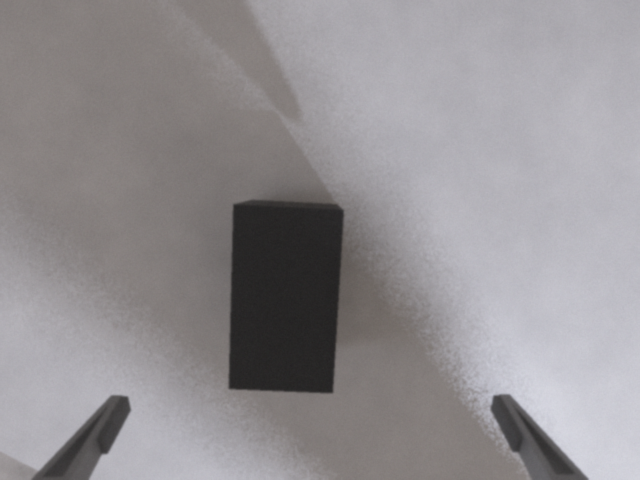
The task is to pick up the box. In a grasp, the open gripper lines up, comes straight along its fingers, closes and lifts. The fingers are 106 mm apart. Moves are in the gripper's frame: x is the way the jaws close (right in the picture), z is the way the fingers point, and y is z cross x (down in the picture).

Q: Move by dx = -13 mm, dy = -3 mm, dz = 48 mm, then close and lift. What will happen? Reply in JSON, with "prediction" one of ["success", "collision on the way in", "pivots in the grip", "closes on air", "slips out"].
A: {"prediction": "closes on air"}

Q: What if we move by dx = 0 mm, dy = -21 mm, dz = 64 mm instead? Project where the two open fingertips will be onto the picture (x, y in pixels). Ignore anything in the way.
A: (185, 249) and (439, 250)

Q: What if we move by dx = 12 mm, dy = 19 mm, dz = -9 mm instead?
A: (169, 476) and (532, 474)

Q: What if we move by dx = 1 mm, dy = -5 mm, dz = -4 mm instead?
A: (126, 400) and (505, 399)

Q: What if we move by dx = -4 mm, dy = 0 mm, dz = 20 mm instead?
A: (141, 357) and (454, 357)

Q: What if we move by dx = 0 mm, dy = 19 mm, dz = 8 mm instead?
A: (149, 429) and (472, 428)

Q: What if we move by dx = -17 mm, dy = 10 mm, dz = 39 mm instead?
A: (131, 346) and (403, 346)

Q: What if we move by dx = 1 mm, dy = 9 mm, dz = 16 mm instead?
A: (158, 387) and (472, 386)

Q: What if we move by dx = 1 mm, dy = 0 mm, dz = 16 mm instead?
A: (152, 366) and (474, 366)
